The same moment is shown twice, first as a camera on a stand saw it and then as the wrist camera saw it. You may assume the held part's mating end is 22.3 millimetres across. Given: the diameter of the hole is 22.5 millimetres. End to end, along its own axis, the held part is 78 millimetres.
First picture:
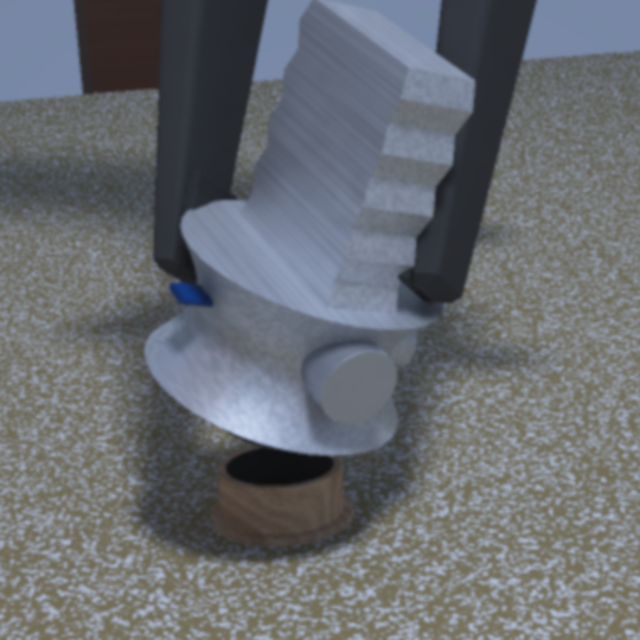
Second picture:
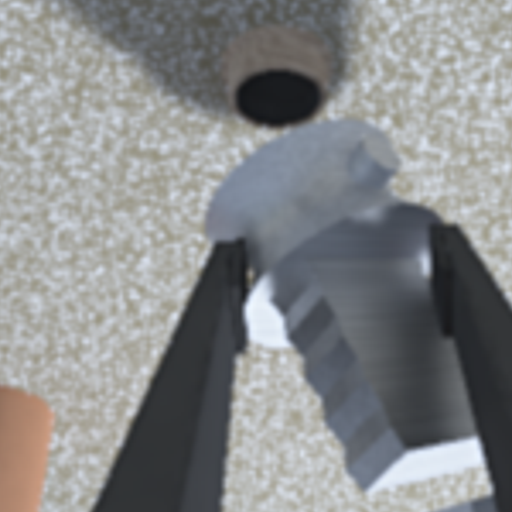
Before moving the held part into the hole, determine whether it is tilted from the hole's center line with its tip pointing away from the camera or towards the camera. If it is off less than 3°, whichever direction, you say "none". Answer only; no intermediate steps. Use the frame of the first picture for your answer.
Away
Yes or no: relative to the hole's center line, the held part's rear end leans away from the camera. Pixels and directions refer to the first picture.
No
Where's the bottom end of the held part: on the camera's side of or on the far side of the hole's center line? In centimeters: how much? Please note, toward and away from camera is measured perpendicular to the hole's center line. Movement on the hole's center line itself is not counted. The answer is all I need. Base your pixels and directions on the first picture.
1.06 cm to the camera's side
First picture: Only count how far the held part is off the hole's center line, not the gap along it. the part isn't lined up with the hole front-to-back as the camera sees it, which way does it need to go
back, away from the camera
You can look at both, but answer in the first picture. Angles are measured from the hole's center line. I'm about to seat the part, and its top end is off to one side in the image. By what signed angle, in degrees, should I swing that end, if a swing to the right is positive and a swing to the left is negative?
-20°
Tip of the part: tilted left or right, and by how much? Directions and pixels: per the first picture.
Left by 20°
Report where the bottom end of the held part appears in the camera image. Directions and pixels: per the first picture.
(260, 419)
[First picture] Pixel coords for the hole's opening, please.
(279, 464)
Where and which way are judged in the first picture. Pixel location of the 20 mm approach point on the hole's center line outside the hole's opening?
(274, 372)
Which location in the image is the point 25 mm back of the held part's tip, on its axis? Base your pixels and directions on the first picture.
(298, 307)
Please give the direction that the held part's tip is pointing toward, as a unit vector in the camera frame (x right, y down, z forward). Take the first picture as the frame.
[-0.31, 0.84, 0.43]
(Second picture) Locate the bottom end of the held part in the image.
(288, 168)
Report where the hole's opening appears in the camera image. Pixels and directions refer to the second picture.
(277, 98)
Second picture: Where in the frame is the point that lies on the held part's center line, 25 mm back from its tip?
(330, 245)
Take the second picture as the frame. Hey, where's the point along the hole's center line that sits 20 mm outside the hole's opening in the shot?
(279, 162)
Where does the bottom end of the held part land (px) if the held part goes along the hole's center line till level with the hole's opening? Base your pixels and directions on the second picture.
(287, 125)
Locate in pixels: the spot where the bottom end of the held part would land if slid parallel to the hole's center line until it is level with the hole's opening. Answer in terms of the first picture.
(264, 485)
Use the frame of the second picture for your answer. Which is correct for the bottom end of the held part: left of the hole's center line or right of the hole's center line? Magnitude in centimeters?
0.22 cm right
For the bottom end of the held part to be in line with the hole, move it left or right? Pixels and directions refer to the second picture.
Left
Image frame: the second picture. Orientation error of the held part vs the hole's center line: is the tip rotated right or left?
Left
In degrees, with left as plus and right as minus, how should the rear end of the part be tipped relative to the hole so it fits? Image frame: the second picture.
+22°
